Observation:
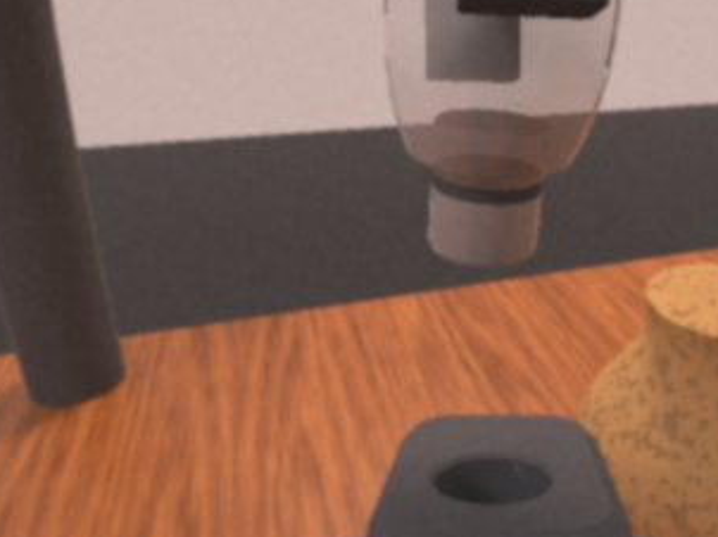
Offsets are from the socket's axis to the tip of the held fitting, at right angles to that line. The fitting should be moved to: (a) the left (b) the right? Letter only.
b
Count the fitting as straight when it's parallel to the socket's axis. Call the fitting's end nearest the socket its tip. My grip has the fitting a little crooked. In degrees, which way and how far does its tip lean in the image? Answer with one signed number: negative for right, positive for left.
4°
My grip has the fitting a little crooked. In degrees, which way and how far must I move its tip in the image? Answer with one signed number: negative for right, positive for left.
-4°
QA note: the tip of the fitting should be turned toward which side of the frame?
Right
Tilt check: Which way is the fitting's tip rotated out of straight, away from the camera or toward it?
The tip is rotated 20° away from the camera.
